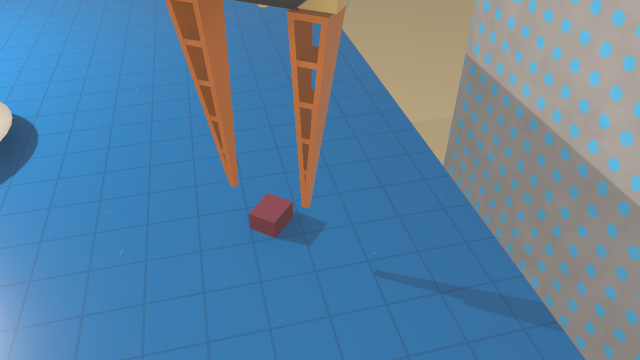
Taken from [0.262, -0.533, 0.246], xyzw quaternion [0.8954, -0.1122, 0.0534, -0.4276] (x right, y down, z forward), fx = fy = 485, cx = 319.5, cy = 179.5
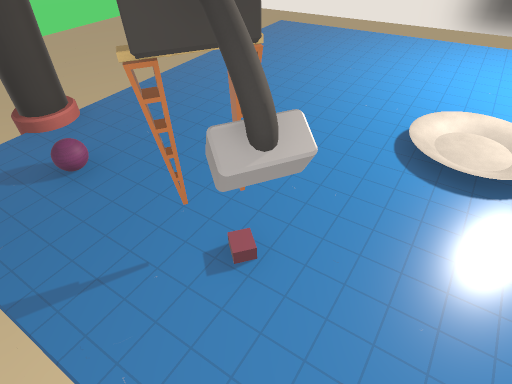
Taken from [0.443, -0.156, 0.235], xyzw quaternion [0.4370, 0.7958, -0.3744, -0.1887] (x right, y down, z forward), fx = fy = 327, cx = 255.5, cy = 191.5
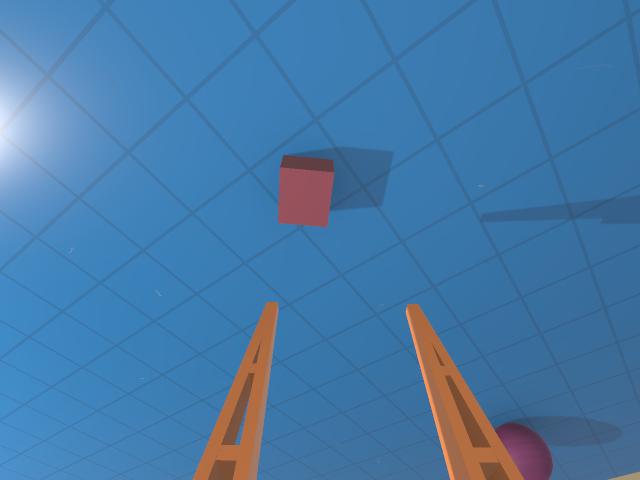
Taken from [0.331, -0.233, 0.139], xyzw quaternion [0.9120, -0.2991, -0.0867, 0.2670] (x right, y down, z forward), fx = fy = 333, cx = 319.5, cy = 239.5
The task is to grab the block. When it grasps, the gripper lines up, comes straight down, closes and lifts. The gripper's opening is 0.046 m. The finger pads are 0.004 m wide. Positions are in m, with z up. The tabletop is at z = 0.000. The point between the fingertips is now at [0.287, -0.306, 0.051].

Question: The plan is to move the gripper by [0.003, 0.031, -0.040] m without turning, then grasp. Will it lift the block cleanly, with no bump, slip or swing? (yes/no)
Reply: yes

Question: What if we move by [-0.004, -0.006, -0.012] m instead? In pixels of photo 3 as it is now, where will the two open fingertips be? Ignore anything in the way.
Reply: [284, 298] and [399, 300]

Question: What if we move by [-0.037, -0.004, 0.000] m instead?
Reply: [213, 352] and [328, 354]

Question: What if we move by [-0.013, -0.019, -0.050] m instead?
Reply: [293, 270] and [381, 271]

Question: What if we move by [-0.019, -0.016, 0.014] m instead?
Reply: [262, 383] and [389, 385]
